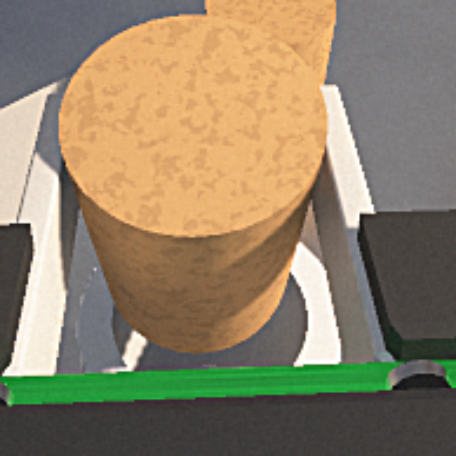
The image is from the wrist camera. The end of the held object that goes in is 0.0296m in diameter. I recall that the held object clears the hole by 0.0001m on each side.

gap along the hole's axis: 6 mm

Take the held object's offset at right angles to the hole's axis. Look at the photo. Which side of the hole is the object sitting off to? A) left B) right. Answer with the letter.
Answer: A

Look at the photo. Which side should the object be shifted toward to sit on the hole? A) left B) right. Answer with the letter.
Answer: B
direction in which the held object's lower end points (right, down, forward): [-0.01, 0.66, 0.75]

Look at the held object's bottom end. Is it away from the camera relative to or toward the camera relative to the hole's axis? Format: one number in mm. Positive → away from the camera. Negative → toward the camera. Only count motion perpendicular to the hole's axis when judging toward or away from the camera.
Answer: 5

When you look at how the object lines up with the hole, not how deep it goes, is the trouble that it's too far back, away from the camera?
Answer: Yes

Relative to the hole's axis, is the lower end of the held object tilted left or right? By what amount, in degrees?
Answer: 0 deg
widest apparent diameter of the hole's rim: 196 px
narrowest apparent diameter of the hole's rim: 170 px
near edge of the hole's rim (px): [210, 406]

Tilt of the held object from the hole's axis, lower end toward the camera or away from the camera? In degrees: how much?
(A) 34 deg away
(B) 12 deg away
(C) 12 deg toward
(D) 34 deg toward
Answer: B

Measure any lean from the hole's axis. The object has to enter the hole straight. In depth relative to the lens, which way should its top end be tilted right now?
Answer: Away from the lens
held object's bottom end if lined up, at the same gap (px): [210, 287]
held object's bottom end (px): [197, 262]
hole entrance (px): [210, 312]
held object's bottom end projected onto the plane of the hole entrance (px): [197, 287]
